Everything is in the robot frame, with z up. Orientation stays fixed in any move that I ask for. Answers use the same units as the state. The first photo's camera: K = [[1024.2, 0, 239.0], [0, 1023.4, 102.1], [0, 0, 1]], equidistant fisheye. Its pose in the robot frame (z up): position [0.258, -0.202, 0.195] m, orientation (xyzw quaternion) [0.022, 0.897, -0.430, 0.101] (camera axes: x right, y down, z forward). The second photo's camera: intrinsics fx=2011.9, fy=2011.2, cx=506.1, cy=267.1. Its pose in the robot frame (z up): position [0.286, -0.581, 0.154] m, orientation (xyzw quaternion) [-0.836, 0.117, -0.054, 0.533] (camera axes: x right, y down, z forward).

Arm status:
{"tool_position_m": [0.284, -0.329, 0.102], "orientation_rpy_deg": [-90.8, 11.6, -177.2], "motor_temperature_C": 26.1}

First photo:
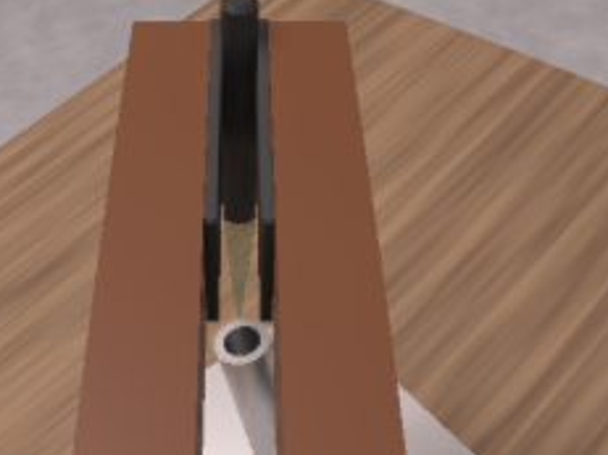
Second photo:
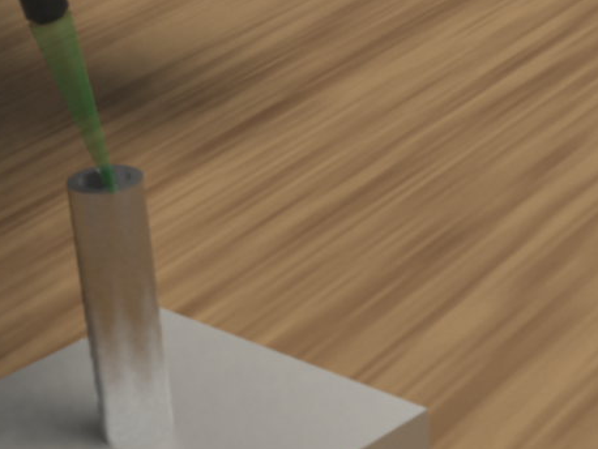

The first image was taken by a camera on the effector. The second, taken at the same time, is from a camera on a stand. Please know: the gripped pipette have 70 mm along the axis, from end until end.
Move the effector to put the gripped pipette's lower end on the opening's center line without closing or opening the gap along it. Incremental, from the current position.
[-0.001, 0.006, 0.000]
